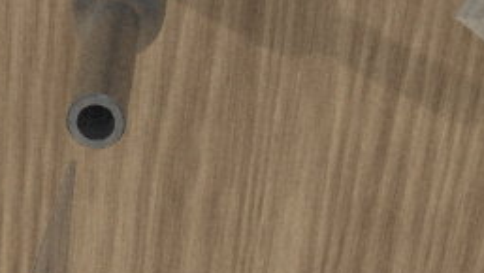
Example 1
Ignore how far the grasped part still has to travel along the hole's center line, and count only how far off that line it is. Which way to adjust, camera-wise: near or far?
Near.
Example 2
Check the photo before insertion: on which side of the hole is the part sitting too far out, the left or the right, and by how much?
The left, 2 mm
